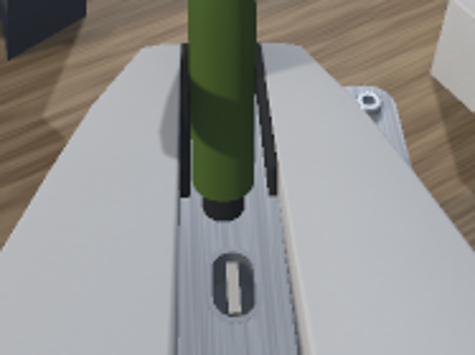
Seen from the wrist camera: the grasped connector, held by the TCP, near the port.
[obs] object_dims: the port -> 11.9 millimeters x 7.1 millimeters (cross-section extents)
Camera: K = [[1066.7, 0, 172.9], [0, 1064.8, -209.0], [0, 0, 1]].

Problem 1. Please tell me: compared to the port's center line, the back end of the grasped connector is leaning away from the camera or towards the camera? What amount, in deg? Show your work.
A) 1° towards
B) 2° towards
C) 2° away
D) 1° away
Tip at [222, 193]
30 mm back along its center line: [221, 48]
If it were straight, that would be at [224, 53]
The difference has a component of 4.9 px away from the camera
At about 4.87 px/mm, that's 4.9 / 4.87 = 1.0 mm
Its back end leans asin(1.0 / 30) = 2° that way, so its tip points towards the camera
Answer: C
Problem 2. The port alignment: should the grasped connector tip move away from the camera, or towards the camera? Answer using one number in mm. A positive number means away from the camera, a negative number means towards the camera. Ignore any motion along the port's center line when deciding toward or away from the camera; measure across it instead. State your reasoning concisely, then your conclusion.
Tip at [222, 193], port at [233, 283]
Gap along the axis ≈ 18.9 mm
Pushed straight in, it lands at [221, 269]
Its miss has a component of 14.0 px away from the camera
Scale that way ≈ 5.34 px/mm
Offset = 14.0 / 5.34 = 2.6 mm
Answer: -2.6
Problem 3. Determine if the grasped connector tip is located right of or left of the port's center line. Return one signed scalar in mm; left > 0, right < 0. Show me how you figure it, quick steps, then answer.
Tip at [222, 193], port at [233, 283]
Gap along the axis ≈ 18.9 mm
Pushed straight in, it lands at [221, 269]
Its miss has a component of 12.1 px left
Scale that way ≈ 6.0 px/mm
Offset = 12.1 / 6.0 = 2.0 mm
Answer: 2.0
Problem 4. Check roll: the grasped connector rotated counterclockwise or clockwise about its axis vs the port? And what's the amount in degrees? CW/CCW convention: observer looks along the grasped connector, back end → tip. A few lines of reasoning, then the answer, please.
Across its tip, its midline runs from [201, 193] to [243, 193]
Matched to the port, that would run from [201, 193] to [243, 192]
So it's rolled about 1° clockwise
Answer: 1° clockwise
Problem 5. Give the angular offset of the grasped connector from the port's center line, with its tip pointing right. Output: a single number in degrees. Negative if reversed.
1
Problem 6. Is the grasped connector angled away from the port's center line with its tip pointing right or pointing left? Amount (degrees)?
1° right
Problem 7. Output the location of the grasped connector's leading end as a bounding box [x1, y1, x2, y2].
[201, 165, 244, 222]
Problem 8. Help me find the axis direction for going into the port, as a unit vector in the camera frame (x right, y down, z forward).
[0.01, 0.87, 0.50]
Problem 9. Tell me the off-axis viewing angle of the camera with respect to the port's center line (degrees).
35
